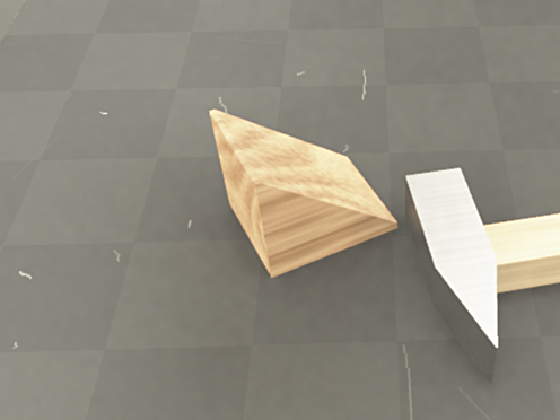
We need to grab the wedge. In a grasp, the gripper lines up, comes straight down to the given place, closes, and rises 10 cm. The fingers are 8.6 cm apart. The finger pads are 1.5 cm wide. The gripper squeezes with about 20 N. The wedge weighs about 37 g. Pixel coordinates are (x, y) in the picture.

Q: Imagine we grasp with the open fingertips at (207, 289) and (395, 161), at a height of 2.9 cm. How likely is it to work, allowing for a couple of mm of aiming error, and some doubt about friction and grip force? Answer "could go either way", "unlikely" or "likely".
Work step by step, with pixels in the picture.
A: Way in: clear.
The fingers overlap it by 1.0 cm from their tips.
They meet a corner or a slope.
That's too steep for friction to hold.
Answer: unlikely
